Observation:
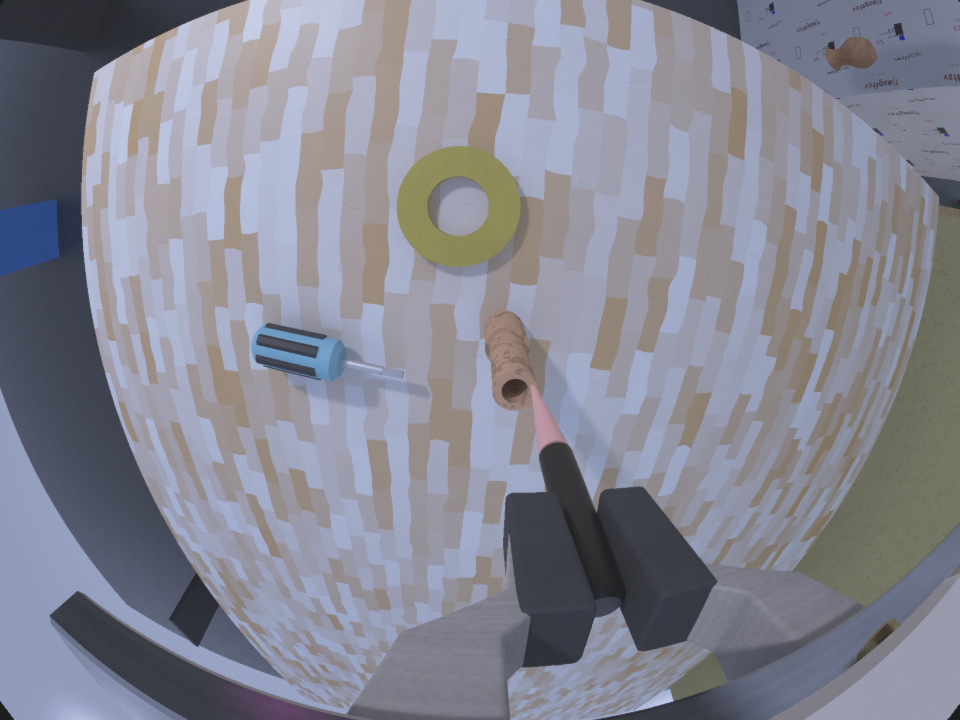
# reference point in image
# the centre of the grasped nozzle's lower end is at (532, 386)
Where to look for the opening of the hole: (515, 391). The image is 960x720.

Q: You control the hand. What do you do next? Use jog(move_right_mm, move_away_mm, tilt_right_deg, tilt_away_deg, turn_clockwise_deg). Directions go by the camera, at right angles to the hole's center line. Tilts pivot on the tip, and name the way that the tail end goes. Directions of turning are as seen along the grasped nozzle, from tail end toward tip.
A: jog(-5.7, 1.0, -1, 2, 0)
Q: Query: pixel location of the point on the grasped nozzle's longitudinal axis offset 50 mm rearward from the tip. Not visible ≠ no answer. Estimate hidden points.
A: (567, 492)
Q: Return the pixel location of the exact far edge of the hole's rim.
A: (517, 402)
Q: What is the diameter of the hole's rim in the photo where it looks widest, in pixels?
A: 27 px
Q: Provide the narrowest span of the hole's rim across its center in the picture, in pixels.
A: 24 px
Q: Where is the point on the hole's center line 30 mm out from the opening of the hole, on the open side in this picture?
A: (524, 447)
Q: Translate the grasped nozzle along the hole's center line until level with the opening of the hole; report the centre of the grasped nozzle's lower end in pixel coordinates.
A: (532, 384)
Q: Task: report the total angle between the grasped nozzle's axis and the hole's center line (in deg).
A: 2.6°
